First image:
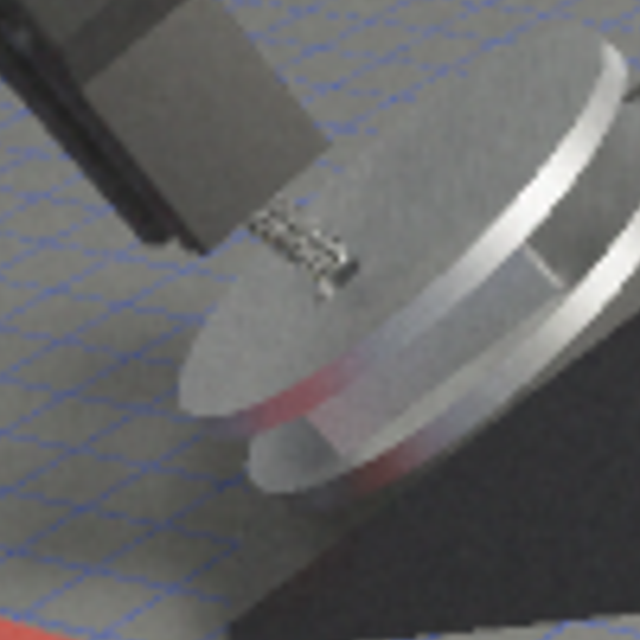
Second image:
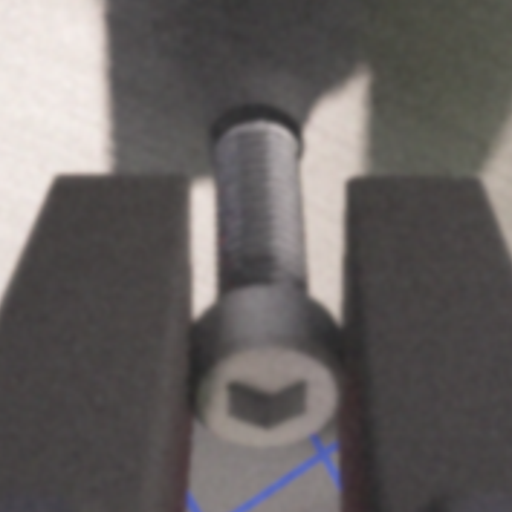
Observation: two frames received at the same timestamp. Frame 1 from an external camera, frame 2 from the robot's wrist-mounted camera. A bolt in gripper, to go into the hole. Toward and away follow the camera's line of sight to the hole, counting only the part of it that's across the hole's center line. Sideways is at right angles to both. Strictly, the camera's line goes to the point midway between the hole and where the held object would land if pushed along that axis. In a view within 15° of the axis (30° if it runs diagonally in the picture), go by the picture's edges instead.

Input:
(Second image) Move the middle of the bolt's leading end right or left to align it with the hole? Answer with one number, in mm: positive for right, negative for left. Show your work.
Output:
Tip at [256, 153], hole at [255, 146]
Gap along the axis ≈ 2.0 mm
Pushed straight in, it lands at [256, 138]
Its miss has a component of 1.5 px right
Scale that way ≈ 14.19 px/mm
Offset = 1.5 / 14.19 = 0.1 mm
=> -0.1

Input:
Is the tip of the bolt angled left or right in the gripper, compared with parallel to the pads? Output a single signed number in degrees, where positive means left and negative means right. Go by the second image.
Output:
2

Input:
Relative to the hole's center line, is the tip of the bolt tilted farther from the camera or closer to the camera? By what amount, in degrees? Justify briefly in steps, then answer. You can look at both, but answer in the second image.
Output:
Tip at [256, 153]
20 mm back along its center line: [265, 365]
If it were straight, that would be at [256, 332]
The difference has a component of 34.8 px farther from the camera
At about 13.71 px/mm, that's 34.8 / 13.71 = 2.5 mm
Its back end leans asin(2.5 / 20) = 7° that way, so its tip points closer to the camera
=> Closer, 7°

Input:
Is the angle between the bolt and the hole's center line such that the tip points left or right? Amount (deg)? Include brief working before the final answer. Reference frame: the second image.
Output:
Tip at [256, 153]
20 mm back along its center line: [265, 365]
If it were straight, that would be at [256, 332]
The difference has a component of 9.1 px right
At about 16.99 px/mm, that's 9.1 / 16.99 = 0.5 mm
Its back end leans asin(0.5 / 20) = 1° that way, so its tip points left
=> Left, 1°

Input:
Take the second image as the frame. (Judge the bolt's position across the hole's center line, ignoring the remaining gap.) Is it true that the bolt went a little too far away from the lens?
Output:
No
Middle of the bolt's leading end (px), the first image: [330, 265]
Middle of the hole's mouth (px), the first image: [337, 281]
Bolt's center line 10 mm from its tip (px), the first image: [268, 214]
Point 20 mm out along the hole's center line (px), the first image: [226, 161]
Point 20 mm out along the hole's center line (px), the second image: [254, 320]
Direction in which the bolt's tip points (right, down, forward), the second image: [-0.07, -0.52, 0.85]
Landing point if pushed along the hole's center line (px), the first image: [341, 277]

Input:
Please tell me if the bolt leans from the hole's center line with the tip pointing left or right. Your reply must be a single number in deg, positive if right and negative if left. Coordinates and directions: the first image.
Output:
7

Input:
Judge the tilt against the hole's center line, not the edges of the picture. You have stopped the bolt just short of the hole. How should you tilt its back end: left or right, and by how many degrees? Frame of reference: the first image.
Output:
Right, 7°
